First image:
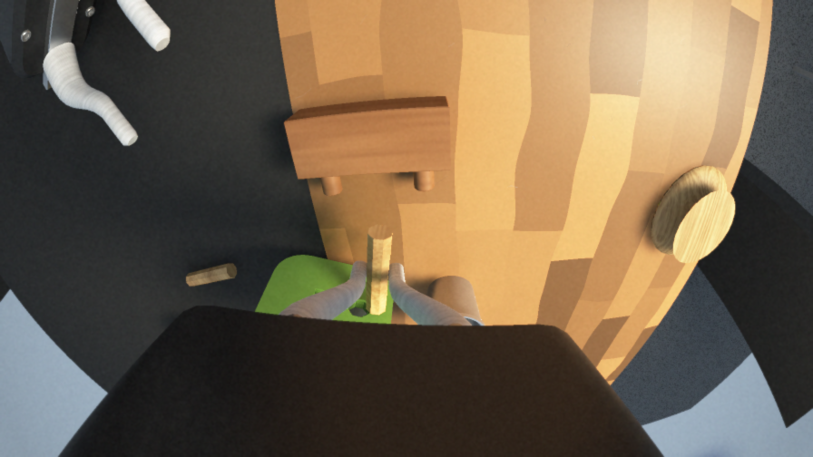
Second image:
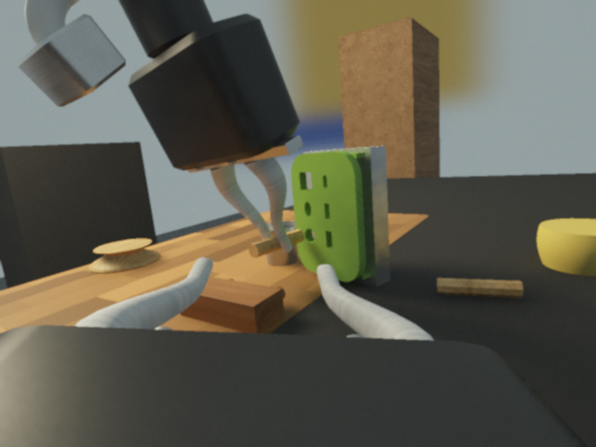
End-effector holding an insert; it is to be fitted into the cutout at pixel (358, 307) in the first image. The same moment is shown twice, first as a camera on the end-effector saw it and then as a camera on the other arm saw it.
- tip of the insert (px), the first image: (375, 306)
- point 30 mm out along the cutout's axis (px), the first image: (368, 263)
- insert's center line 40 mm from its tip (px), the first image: (379, 241)
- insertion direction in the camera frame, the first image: [-0.23, 0.77, 0.59]
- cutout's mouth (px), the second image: (309, 236)
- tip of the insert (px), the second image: (299, 235)
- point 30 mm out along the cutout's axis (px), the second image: (276, 245)
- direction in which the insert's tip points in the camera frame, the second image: [0.68, -0.20, 0.70]
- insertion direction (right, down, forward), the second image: [0.77, -0.19, 0.61]
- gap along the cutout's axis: 3.2 mm
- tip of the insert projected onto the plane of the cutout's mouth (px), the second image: (303, 234)
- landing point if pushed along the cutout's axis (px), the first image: (374, 311)
